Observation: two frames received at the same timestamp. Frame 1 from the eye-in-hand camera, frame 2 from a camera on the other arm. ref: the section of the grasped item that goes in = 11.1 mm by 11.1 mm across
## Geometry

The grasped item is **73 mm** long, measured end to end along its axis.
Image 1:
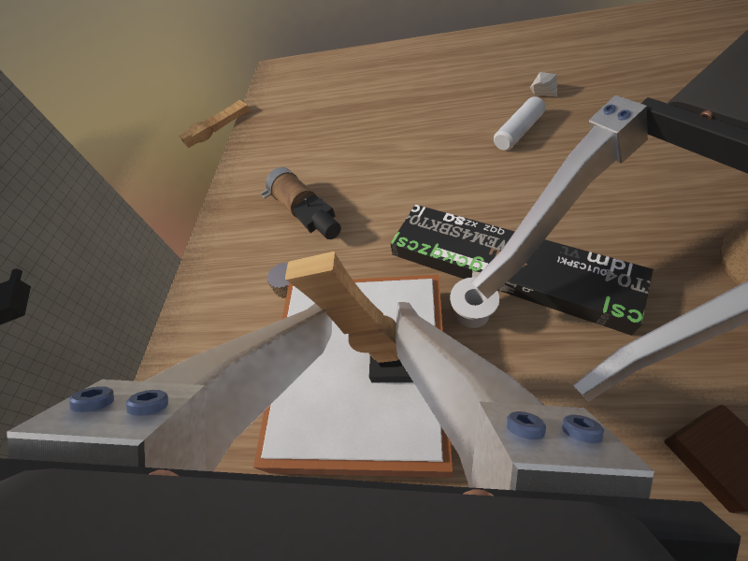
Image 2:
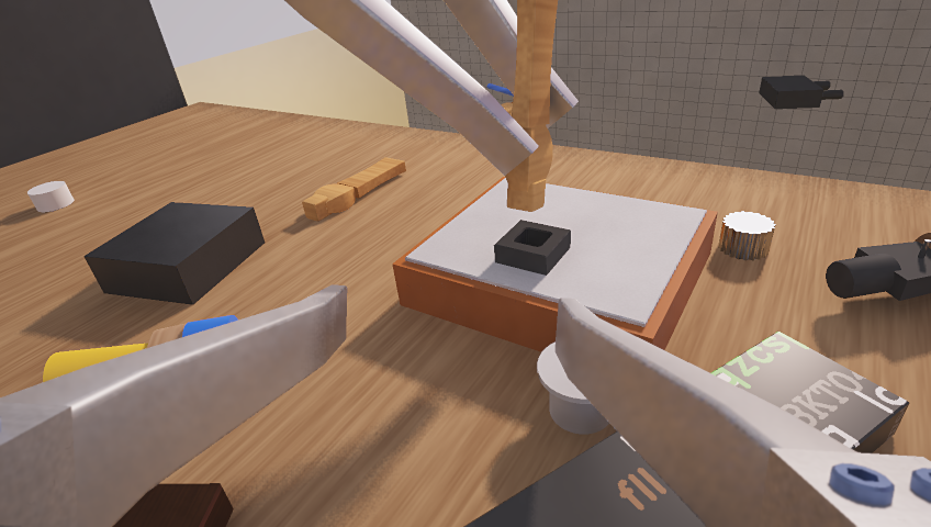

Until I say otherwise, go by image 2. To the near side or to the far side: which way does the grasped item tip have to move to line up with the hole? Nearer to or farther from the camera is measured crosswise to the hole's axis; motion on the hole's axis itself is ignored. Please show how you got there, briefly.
Image 2: leading end at [525, 206], hole at [532, 236]
Image 1: leading end at [388, 350], hole at [391, 355]
Let g be the gap along the axis, d the offset away from image 2's camera, and s the offset to the right in image 2
s ≈ -2.3 mm
In image 2 it looks 11.1 mm out along the axis: 0.87 g + 0.5 d = 11.1
In image 1 it looks -0.7 mm across the axis (right is positive): -0.98 d - 0.2 s = -0.7
Solving: g = 12.1 mm, d = 1.2 mm
=> near side
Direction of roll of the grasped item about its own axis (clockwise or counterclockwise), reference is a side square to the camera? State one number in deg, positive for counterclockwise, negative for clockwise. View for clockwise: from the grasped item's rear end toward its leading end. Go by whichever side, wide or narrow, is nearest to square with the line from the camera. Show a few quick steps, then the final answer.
Across its leading end, its midline runs from [512, 204] to [538, 209]
Square to the camera, that would run from [511, 206] to [539, 207]
So it's rolled about 26° clockwise
=> -26
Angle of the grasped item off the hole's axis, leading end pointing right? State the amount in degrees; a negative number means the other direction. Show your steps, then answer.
Leading end at [525, 206]
50 mm back along its center line: [534, 63]
If it were straight, that would be at [520, 68]
The difference has a component of 14.1 px right
At about 3.05 px/mm, that's 14.1 / 3.05 = 4.6 mm
Its rear end leans asin(4.6 / 50) = 5° that way, so its leading end points left
=> -5
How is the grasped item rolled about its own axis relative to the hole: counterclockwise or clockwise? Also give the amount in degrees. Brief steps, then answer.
Across its leading end, its midline runs from [512, 204] to [538, 209]
Matched to the hole, that would run from [512, 204] to [538, 209]
So it's rolled about 0°
=> 0°
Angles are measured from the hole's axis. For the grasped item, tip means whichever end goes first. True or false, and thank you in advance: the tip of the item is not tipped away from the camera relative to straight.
True
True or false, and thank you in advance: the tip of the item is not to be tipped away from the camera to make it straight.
False
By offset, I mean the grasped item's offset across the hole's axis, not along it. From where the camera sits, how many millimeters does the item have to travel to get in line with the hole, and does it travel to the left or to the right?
2.3 mm, to the right
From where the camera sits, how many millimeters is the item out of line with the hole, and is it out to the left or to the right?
2.3 mm, to the left
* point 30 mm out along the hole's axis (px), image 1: [383, 328]
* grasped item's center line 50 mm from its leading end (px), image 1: [341, 299]
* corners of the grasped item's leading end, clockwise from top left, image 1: [378, 341], [399, 338], [399, 360], [377, 362]
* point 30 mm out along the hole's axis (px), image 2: [530, 162]
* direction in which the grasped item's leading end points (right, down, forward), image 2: [-0.02, 0.93, 0.36]
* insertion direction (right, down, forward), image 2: [0.09, 0.84, 0.53]
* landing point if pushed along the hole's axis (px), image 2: [526, 235]
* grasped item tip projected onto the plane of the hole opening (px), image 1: [391, 360]
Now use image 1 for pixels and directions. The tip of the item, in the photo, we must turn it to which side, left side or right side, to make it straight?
left
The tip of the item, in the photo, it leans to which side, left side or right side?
right
